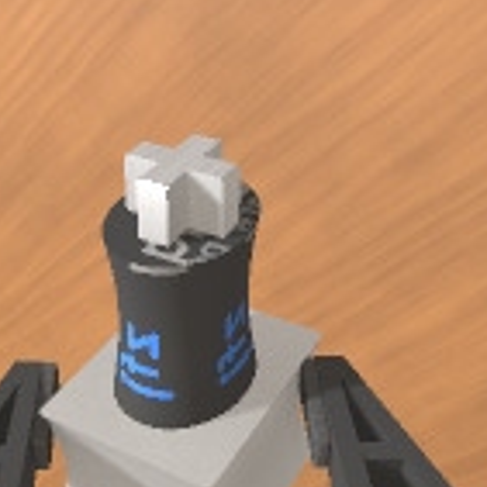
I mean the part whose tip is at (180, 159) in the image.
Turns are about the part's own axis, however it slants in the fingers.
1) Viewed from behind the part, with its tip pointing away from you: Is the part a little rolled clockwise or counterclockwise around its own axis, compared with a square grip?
Counterclockwise
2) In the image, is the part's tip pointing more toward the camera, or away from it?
Toward
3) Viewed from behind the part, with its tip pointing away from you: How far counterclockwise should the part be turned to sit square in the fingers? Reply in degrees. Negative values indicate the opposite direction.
-31
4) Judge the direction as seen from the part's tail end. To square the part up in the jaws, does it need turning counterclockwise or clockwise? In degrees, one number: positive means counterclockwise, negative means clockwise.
-31
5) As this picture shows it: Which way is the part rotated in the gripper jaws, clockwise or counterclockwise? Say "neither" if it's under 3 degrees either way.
Clockwise
